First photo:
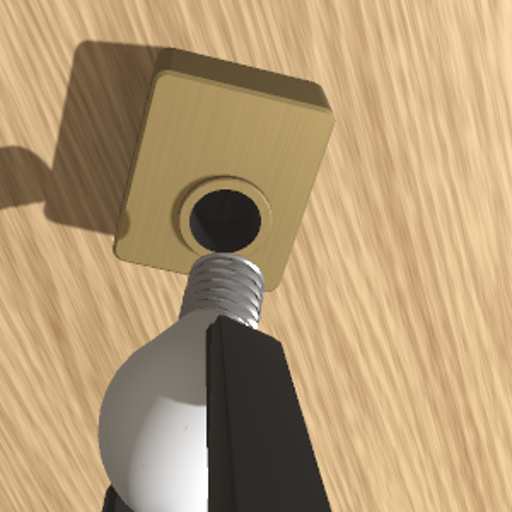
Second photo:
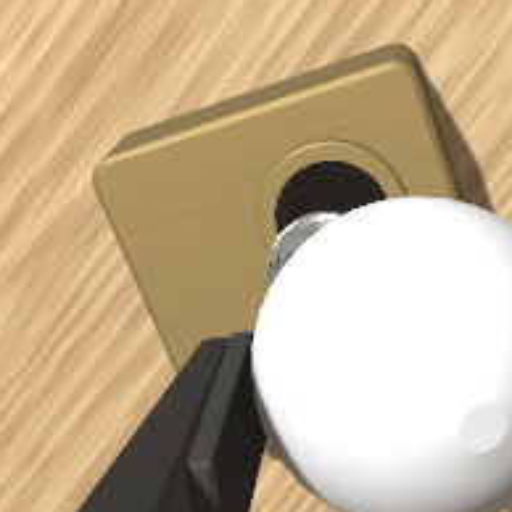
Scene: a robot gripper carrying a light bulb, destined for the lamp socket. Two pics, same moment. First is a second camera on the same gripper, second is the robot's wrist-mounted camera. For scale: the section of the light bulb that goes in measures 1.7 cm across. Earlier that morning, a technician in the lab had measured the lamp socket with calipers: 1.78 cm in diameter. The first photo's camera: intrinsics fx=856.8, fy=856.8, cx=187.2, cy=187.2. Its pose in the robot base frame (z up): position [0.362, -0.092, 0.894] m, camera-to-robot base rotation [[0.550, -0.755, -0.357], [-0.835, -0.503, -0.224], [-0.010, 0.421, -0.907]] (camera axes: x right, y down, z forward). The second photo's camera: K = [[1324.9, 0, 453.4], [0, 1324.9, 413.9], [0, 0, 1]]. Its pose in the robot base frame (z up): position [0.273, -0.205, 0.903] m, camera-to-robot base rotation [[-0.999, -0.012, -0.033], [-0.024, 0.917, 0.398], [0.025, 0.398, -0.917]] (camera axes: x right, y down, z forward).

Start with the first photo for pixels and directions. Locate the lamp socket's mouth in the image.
(225, 221)
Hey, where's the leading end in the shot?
(227, 276)
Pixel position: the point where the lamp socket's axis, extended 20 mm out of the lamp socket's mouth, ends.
(227, 262)
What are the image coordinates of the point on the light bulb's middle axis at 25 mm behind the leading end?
(208, 369)
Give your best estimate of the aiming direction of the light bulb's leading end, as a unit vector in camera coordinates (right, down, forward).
[0.18, -0.66, 0.73]
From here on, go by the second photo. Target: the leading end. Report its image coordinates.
(323, 270)
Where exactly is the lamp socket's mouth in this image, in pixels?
(333, 218)
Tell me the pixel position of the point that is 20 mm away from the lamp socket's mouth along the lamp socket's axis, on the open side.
(324, 256)
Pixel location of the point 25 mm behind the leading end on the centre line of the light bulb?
(381, 327)
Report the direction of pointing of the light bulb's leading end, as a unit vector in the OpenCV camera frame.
[-0.36, -0.36, 0.86]
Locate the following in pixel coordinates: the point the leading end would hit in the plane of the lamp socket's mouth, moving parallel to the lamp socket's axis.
(334, 219)
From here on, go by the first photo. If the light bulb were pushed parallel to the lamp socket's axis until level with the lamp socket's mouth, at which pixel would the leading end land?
(224, 222)
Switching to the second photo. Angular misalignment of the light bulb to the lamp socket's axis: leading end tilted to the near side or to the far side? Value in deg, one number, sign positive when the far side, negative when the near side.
5
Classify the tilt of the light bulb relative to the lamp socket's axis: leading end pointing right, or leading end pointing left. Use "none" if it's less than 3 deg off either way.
left
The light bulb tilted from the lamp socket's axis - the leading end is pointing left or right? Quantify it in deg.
19 deg left
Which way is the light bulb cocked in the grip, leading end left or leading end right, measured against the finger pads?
left
